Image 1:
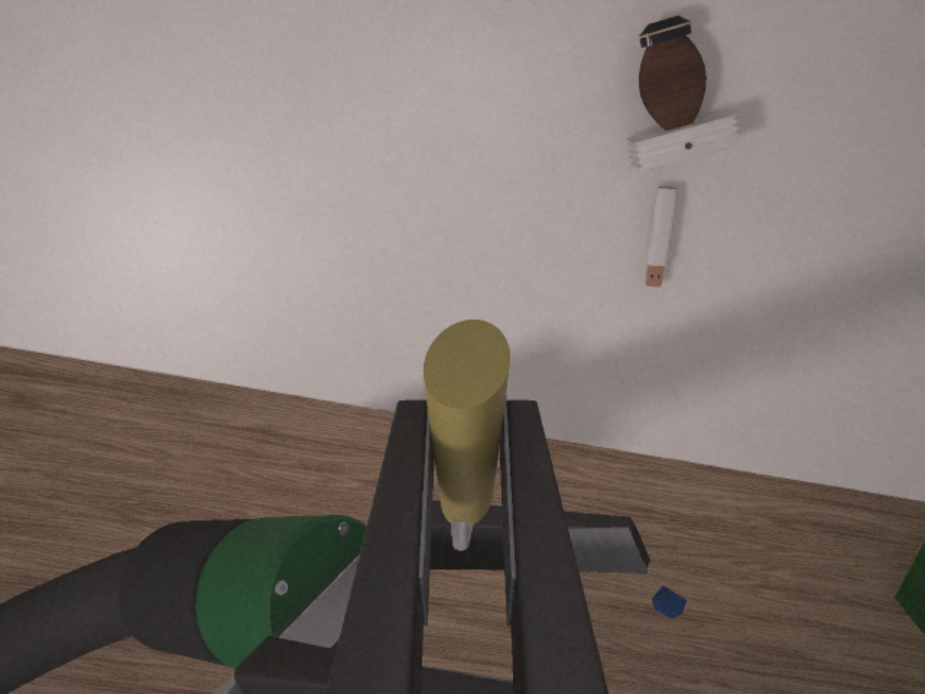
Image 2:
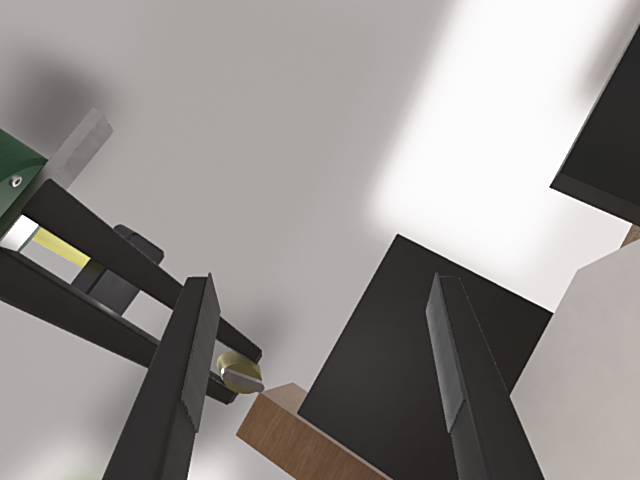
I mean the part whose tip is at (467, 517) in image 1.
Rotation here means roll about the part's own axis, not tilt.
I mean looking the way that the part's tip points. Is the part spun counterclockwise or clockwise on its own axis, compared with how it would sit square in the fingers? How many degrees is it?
clockwise, 12 degrees
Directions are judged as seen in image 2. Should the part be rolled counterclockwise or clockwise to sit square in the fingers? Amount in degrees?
clockwise, 12 degrees
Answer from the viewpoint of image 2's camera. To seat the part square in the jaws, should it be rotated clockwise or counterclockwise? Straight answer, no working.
clockwise
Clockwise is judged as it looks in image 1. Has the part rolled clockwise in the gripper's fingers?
yes
